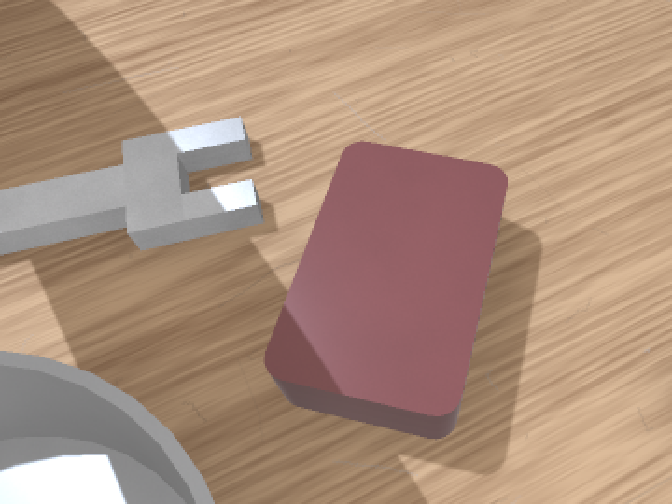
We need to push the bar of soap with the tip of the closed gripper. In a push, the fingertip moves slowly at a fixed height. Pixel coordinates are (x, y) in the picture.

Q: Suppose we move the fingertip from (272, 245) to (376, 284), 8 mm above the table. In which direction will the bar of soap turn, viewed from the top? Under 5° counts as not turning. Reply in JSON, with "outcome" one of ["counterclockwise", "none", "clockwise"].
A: {"outcome": "none"}
